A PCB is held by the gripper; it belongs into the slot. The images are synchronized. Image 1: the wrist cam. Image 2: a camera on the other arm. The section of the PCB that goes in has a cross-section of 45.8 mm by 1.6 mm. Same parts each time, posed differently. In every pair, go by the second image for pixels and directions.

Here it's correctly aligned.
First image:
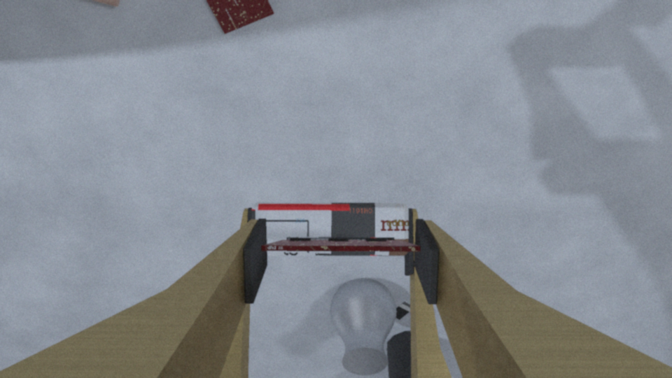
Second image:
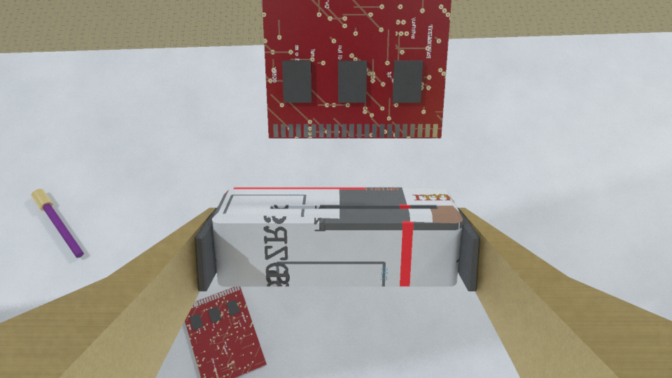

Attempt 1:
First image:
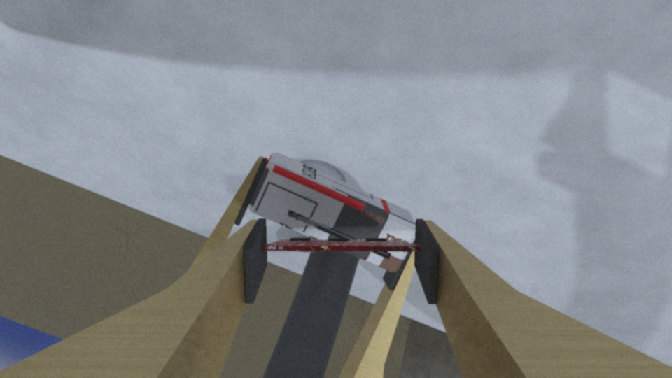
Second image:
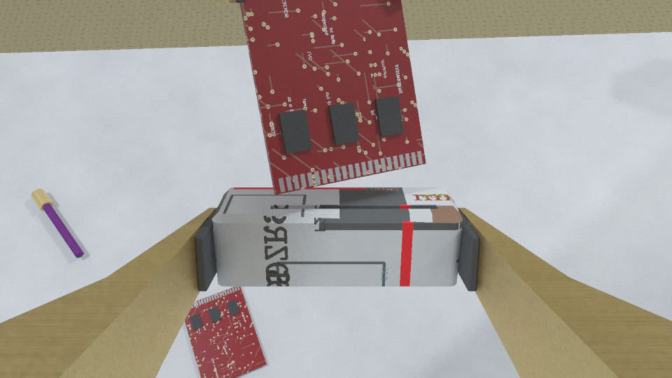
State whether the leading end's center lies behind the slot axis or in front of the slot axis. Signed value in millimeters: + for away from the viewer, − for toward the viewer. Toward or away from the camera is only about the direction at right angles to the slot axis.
+0.1
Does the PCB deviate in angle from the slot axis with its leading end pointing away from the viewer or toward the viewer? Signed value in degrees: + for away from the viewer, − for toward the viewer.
-16
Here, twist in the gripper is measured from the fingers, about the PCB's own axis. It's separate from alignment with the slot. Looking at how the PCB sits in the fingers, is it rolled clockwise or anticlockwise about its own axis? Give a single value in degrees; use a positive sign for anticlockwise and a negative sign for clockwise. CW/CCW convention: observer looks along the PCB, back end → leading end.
0
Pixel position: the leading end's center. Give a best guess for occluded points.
[354, 178]
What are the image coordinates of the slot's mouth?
[353, 206]
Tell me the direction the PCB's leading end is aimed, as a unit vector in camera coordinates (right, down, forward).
[0.17, 0.98, 0.10]

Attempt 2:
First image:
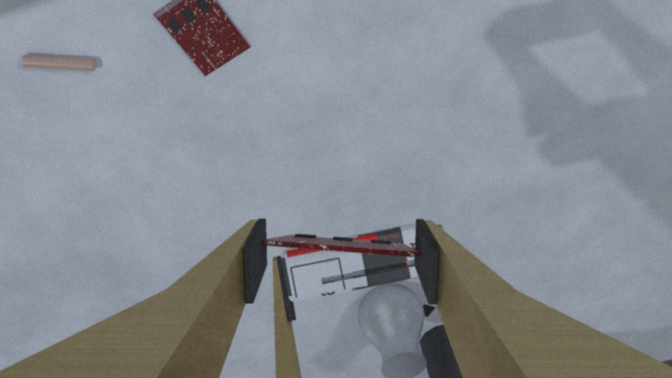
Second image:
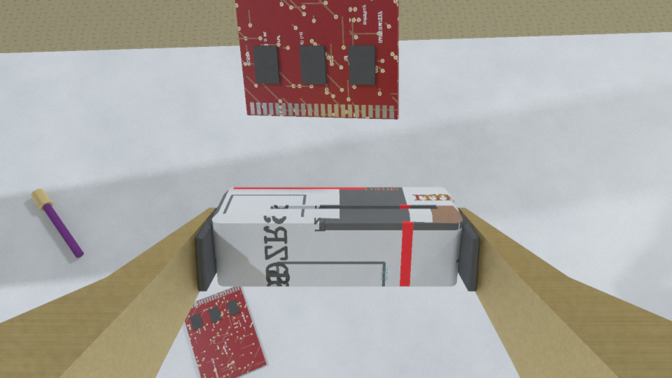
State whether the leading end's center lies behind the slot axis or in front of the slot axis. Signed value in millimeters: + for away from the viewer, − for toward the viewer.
+15.7
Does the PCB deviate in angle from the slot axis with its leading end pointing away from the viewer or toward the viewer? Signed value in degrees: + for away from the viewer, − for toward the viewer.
0
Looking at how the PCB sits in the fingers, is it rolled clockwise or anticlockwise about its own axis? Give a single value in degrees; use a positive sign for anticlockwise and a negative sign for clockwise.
-4
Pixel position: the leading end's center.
[320, 116]
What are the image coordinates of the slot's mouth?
[353, 206]
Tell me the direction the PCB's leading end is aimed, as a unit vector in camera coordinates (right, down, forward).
[0.04, 0.93, 0.37]

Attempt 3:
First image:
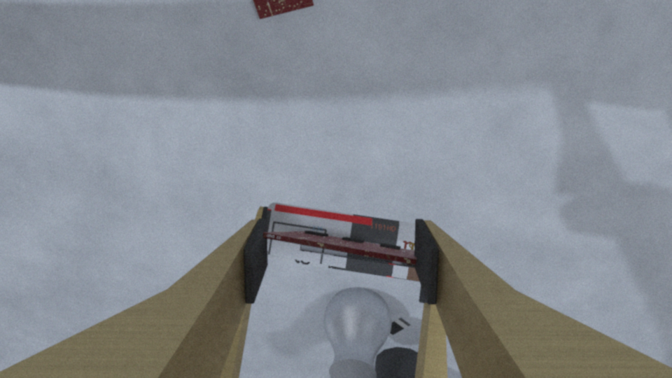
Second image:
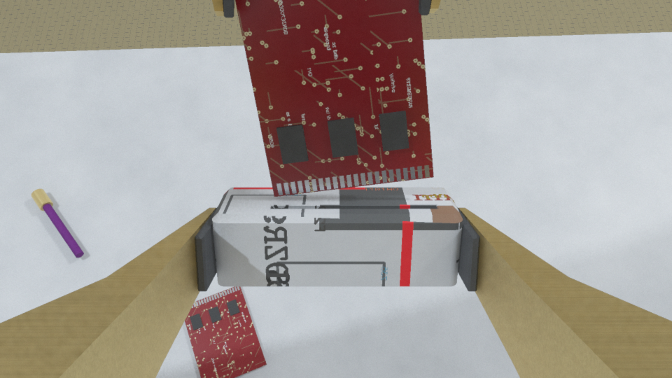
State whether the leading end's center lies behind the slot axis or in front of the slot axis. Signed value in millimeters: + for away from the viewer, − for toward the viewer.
+5.4
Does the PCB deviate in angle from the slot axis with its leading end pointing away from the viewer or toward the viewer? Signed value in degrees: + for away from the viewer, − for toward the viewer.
+1
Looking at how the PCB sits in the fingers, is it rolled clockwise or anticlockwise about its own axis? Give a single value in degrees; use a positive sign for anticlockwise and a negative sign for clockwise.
-9
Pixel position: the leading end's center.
[353, 186]
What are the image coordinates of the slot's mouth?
[353, 206]
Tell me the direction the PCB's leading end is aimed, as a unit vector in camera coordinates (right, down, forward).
[0.14, 0.91, 0.38]
